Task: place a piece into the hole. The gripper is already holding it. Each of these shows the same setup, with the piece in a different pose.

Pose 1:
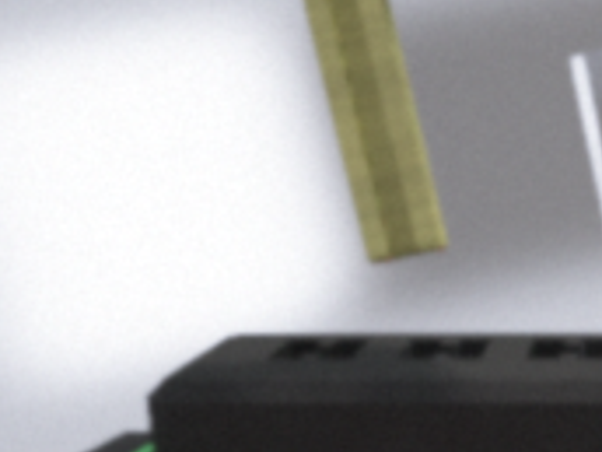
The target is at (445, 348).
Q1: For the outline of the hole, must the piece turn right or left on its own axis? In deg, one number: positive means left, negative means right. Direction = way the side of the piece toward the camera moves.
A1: 5

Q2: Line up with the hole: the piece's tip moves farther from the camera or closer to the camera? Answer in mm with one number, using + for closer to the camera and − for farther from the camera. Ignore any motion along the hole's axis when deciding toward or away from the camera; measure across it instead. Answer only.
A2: 2.6

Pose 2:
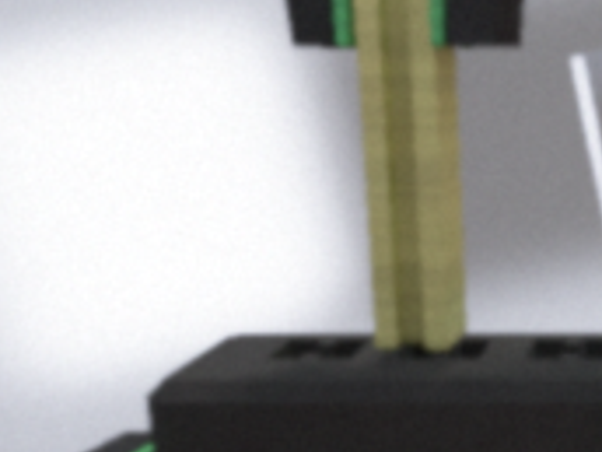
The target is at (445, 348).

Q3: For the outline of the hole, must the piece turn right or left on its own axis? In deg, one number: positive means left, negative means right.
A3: -6

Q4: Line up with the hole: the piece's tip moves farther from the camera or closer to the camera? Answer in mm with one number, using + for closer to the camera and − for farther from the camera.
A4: -1.4

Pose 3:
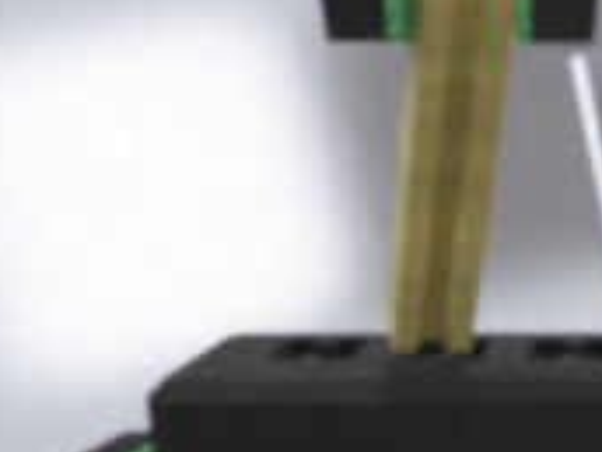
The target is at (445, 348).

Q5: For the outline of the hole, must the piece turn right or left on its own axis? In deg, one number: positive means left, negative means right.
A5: 19

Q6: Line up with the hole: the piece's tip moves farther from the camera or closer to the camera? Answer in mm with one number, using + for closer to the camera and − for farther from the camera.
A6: -8.8
